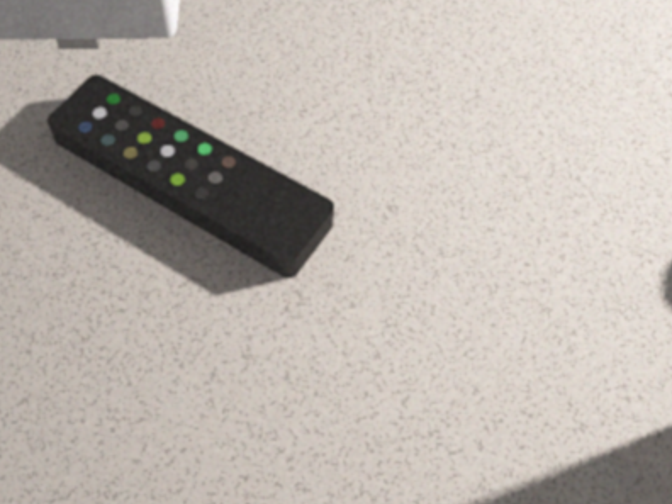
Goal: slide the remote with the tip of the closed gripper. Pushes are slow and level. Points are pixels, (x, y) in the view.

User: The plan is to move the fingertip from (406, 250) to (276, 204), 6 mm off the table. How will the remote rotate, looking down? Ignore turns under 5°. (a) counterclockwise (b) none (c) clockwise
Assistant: b
